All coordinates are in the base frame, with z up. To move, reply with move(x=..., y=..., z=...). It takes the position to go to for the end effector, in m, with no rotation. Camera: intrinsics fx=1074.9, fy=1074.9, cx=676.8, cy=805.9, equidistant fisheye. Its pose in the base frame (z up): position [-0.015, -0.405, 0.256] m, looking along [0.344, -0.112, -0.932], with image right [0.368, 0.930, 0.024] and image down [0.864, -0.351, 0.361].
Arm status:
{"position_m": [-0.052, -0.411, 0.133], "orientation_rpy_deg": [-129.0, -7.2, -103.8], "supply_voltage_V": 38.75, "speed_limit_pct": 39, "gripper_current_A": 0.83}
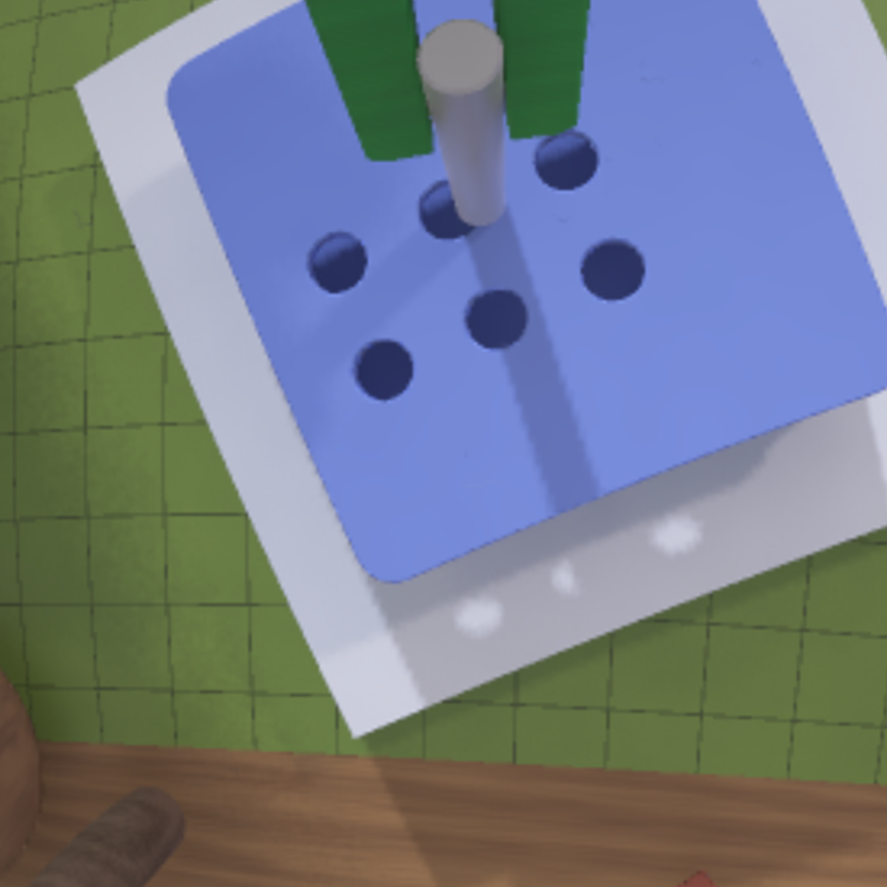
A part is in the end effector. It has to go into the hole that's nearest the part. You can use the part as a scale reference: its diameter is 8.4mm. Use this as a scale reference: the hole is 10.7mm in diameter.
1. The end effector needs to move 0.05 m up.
move(x=-0.052, y=-0.411, z=0.183)
